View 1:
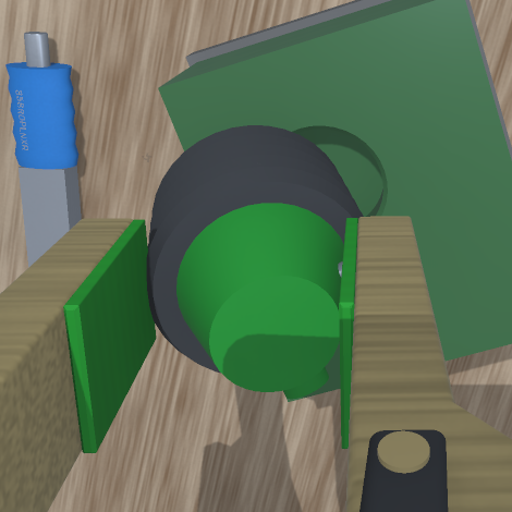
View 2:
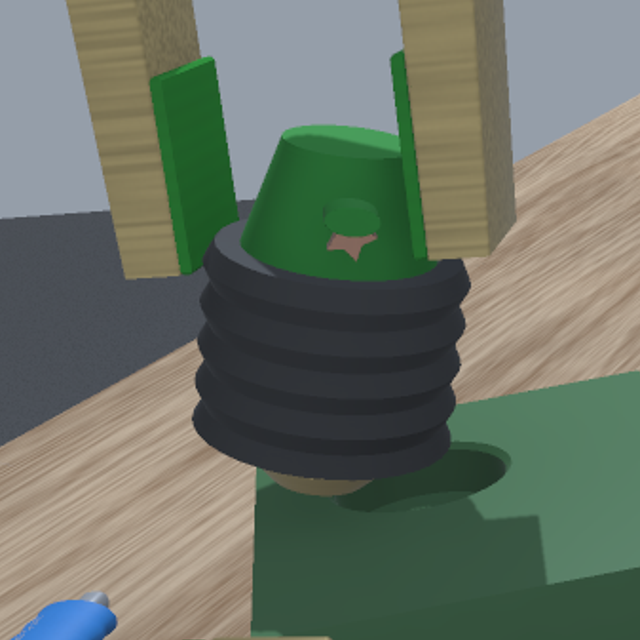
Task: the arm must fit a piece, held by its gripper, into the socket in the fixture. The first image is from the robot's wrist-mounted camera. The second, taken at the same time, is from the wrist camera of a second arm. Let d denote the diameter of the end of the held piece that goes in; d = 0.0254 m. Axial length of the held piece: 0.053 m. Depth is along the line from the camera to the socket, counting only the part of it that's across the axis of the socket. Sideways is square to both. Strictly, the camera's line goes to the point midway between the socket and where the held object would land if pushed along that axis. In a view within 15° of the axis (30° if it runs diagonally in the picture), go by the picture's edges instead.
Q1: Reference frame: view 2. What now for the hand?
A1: Swing the piece's rear end 15.5 degrees left and 5.7 degrees to the far side, pivoting on its tip. Move the piece 15.4 mm right and 2.6 mm to the near side. Then slide it straight in.
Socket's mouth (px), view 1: (321, 189)
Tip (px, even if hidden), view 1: (250, 202)
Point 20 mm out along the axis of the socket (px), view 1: (309, 226)
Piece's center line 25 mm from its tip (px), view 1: (260, 252)
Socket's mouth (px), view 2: (418, 475)
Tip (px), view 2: (317, 475)
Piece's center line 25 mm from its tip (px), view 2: (332, 323)
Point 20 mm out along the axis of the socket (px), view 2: (396, 352)
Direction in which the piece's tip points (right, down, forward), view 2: [-0.11, 0.92, 0.37]
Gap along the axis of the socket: 2.3 mm
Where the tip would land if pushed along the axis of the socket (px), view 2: (320, 488)
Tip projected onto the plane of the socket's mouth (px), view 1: (252, 198)
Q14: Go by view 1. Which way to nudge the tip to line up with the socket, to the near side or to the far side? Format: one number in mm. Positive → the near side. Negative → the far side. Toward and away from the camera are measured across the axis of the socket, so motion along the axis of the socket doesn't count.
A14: 8.6
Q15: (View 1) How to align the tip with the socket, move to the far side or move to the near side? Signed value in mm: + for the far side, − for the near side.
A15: -8.6
